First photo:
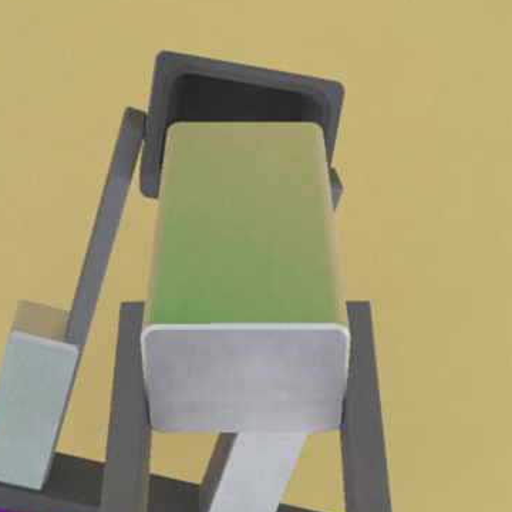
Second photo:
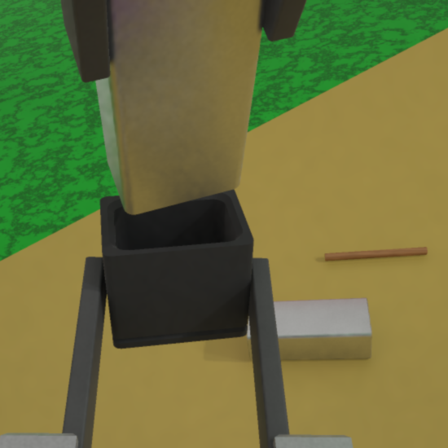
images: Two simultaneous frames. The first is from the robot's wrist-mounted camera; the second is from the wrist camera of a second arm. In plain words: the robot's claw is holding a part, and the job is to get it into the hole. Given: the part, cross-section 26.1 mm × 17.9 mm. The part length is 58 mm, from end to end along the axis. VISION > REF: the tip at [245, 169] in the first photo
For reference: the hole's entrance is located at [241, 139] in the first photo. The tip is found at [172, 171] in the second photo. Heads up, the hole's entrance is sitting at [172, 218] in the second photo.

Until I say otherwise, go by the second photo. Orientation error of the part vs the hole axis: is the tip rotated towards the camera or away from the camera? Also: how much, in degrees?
22 deg away
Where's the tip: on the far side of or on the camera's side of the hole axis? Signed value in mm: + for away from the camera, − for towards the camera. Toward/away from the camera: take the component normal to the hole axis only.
-4
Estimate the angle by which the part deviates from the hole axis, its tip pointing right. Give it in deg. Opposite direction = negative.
-1
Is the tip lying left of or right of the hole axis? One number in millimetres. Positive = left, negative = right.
0
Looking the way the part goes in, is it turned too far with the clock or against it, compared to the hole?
Against it
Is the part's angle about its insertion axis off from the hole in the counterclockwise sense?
Yes.
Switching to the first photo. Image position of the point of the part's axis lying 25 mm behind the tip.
[245, 247]
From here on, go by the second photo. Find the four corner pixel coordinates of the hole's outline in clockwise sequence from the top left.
[112, 202], [223, 193], [239, 237], [115, 247]
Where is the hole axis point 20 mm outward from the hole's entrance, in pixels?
[170, 141]
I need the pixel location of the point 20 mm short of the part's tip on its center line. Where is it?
[172, 102]
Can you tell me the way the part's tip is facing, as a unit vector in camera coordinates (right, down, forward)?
[-0.01, 0.48, 0.88]
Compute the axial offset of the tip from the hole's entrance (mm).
15
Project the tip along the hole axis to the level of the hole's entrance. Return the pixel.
[174, 227]
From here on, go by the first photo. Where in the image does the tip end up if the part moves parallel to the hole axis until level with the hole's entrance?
[237, 160]
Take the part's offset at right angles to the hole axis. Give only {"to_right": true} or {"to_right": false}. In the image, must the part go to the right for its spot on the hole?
{"to_right": true}
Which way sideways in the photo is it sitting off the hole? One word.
left
